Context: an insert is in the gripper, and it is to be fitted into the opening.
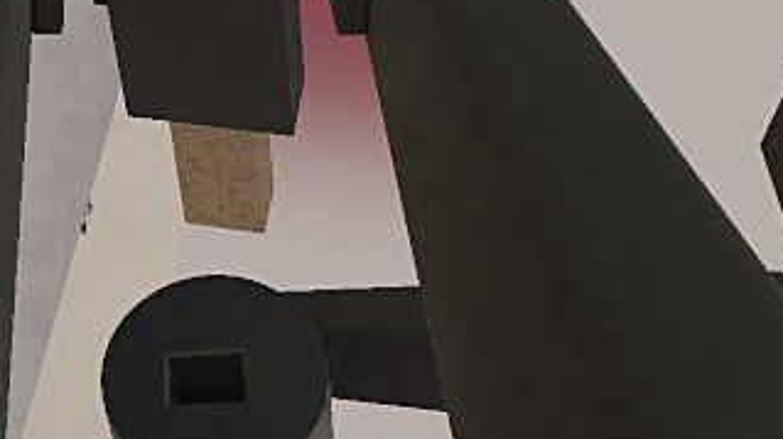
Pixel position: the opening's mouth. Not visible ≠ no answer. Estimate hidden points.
[205, 376]

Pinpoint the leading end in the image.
[230, 206]

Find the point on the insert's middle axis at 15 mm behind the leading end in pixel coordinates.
[217, 106]

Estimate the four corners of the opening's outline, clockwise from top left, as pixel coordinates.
[167, 355], [241, 351], [245, 399], [169, 403]

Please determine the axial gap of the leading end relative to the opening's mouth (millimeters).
27.2

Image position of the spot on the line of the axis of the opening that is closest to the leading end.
[180, 224]

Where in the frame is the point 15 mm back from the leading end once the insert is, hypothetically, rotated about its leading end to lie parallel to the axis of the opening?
[217, 106]

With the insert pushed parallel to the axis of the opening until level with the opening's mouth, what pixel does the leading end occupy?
[250, 360]

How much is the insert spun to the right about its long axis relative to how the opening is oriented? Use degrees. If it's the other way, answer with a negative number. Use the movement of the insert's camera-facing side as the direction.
-14

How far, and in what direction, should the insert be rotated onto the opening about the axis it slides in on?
14 degrees counterclockwise

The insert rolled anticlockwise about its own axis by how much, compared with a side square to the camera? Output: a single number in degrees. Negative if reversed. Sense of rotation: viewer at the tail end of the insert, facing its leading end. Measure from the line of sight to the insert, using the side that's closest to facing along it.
-17

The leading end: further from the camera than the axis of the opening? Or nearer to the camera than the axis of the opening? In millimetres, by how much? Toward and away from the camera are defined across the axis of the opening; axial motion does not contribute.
1.2 mm further

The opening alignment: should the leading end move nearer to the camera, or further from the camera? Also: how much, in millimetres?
1.2 mm nearer
